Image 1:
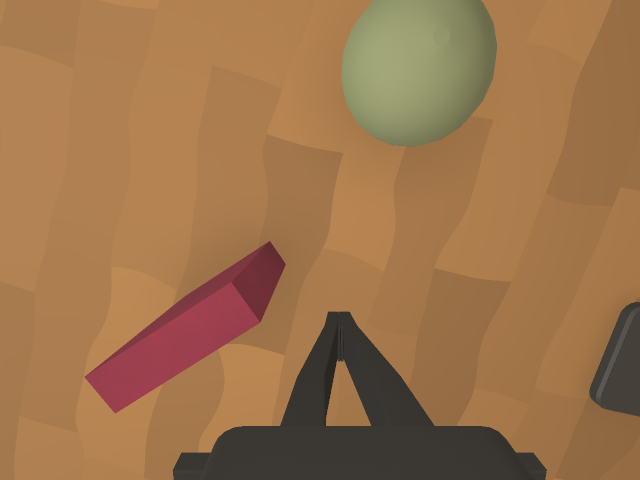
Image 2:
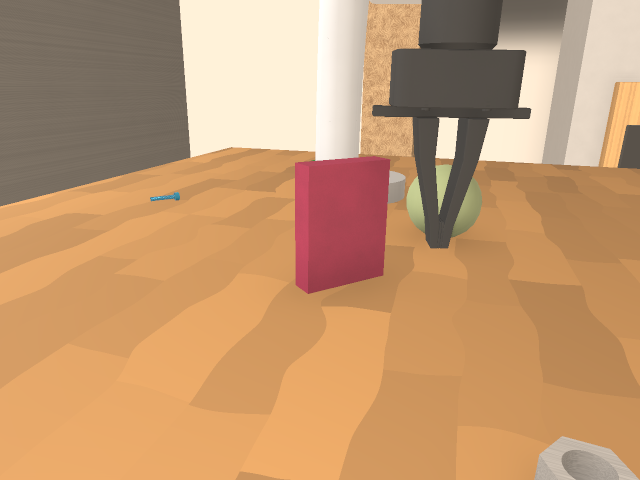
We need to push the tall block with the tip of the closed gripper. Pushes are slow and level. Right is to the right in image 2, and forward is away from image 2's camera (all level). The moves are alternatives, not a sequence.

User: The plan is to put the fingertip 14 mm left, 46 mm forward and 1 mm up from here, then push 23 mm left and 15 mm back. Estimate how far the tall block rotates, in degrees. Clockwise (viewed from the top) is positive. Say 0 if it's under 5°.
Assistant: 0

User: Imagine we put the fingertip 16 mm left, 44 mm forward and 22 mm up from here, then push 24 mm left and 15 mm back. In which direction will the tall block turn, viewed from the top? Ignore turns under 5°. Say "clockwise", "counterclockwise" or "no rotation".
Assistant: no rotation
